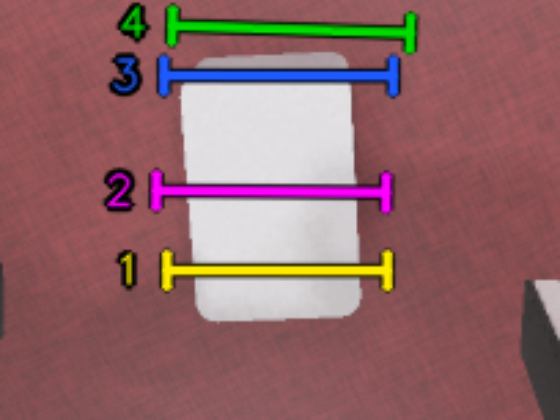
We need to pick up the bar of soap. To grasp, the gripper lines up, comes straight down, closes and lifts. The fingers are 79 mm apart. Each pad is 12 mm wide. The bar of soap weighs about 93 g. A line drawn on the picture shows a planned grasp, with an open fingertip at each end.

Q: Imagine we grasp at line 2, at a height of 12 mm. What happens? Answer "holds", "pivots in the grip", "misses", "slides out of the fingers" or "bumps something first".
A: holds
